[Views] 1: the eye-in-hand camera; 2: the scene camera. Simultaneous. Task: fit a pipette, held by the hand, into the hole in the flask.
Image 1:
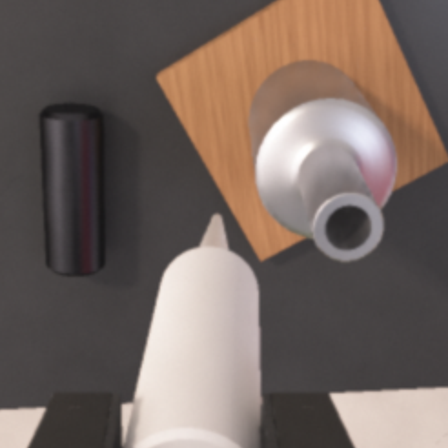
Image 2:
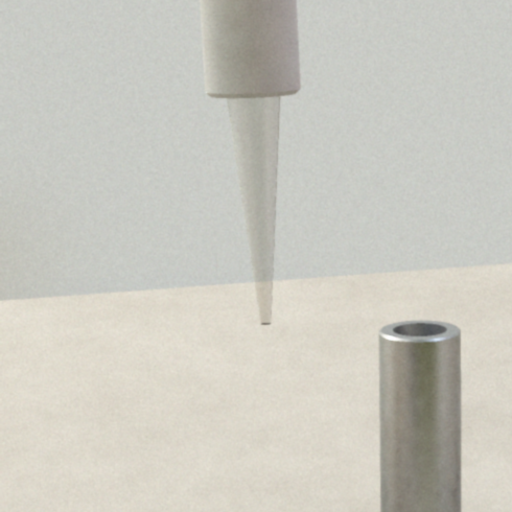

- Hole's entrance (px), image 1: (348, 228)
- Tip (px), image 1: (217, 218)
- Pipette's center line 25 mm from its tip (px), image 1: (213, 252)
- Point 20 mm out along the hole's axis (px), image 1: (358, 255)
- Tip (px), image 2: (265, 323)
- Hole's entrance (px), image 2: (419, 329)
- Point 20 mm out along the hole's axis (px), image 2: (419, 238)
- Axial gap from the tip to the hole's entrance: 1.4 mm
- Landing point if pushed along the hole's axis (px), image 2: (266, 330)
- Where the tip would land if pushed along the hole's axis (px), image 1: (217, 216)

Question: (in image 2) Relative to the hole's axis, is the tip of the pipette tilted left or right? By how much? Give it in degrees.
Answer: 2° right

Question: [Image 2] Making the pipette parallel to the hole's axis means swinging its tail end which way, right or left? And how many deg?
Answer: 2° right

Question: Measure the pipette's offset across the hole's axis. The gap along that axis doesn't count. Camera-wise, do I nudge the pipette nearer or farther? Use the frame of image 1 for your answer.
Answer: farther

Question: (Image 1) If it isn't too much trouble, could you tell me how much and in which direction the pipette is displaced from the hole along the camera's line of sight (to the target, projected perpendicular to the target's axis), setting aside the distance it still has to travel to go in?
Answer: 10.2 mm toward the camera
